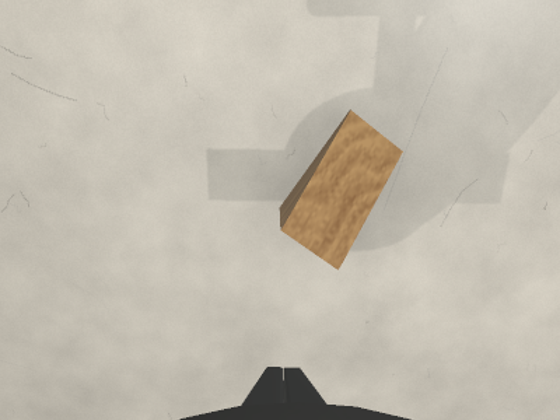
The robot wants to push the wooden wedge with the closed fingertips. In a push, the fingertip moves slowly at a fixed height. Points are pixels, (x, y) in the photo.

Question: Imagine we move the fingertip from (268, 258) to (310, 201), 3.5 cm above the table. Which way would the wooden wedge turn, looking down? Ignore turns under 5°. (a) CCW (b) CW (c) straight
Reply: b
